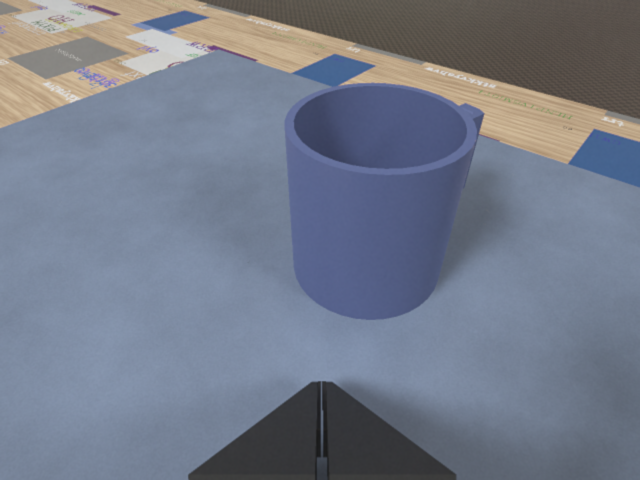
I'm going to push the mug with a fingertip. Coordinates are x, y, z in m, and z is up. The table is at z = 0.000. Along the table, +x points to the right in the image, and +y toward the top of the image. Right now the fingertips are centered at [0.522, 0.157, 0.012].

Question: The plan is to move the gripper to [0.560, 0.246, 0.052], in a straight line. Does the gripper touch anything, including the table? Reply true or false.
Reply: true

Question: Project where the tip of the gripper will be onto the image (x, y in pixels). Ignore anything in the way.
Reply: [406, 159]

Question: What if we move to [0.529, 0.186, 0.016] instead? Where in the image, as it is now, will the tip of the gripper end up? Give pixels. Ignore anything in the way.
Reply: [337, 318]

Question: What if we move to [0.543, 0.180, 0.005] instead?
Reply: [373, 348]
